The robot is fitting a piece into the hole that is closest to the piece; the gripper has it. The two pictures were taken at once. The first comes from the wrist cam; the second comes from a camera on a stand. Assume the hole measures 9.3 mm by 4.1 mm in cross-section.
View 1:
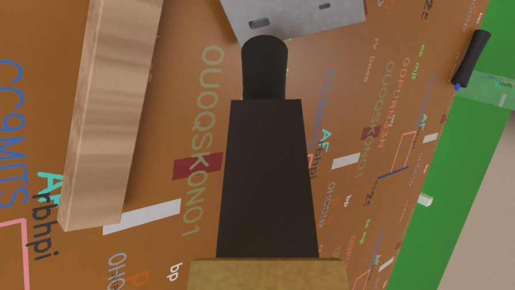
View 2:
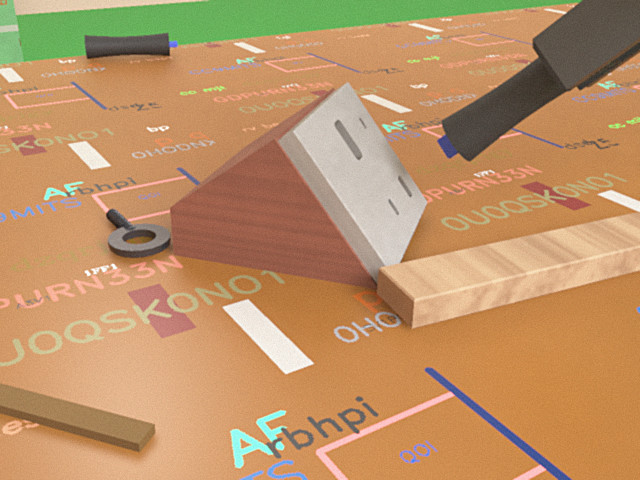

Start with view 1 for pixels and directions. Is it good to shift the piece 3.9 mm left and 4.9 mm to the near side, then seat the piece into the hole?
No. That move goes the wrong way. Swing the piece's back end 5° left, pivoting on its leading end. Turn it 18° counterclockwise, as seen from its back end. Shift the piece 3.9 mm left and 4.9 mm to the far side. Then guide it straight in.
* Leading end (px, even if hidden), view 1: x=264, y=44
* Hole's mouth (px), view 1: x=259, y=23
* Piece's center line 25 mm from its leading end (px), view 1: x=264, y=87
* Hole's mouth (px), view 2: x=404, y=186
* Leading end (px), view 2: x=443, y=149
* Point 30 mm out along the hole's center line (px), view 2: x=473, y=148
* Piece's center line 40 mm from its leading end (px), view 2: x=538, y=83
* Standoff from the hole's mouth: 21.3 mm
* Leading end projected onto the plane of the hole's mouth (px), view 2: x=395, y=176
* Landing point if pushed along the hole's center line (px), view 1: x=269, y=15
